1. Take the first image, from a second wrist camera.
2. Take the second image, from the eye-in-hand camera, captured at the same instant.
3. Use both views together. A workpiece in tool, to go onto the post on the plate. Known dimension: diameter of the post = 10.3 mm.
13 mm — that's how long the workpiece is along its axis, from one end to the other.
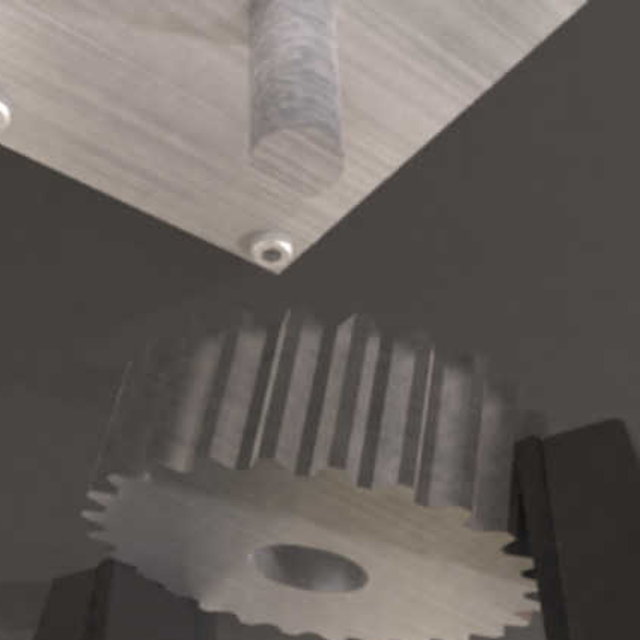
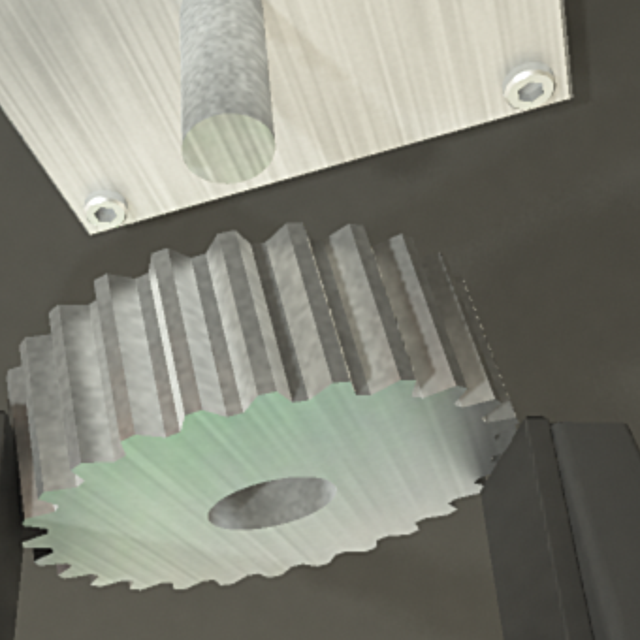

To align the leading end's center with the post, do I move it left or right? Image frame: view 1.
left
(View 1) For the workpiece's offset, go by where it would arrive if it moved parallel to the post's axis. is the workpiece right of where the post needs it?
yes
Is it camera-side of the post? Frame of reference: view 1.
No.
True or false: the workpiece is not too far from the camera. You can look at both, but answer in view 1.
False
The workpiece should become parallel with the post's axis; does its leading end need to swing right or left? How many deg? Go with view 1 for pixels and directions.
left, 11 degrees
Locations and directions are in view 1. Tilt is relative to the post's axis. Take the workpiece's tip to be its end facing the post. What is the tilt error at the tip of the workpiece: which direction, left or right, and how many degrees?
Right, 11°
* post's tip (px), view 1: [296, 165]
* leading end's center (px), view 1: [331, 442]
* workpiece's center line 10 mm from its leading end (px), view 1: [313, 539]
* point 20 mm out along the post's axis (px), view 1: [301, 316]
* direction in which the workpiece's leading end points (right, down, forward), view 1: [0.20, -0.87, 0.46]
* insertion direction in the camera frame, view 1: [0.00, -0.88, 0.48]
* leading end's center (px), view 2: [239, 367]
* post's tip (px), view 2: [228, 150]
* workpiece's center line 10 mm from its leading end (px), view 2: [264, 472]
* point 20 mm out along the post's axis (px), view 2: [235, 292]
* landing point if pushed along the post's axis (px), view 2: [226, 119]
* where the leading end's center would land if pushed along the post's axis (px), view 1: [319, 189]
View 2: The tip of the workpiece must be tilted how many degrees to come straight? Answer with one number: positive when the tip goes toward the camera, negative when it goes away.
-6°
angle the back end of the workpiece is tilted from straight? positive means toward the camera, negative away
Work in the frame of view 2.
-6°
